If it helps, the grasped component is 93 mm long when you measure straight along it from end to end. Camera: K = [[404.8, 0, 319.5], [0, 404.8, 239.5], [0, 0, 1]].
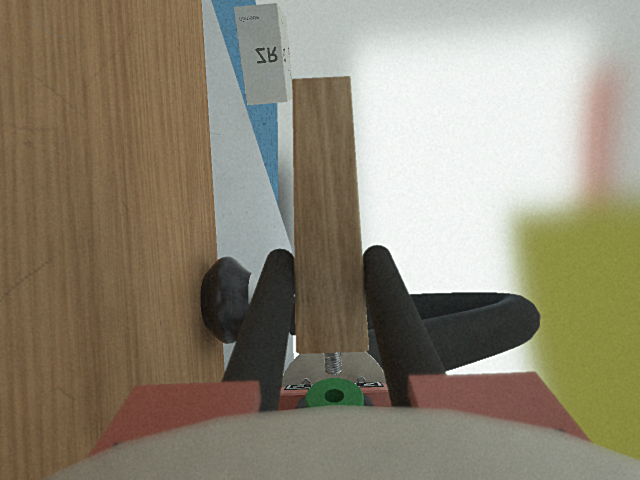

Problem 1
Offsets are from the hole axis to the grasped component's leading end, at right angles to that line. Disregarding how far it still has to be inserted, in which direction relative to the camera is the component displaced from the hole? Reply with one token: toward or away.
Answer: toward

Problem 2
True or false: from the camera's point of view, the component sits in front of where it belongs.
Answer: True
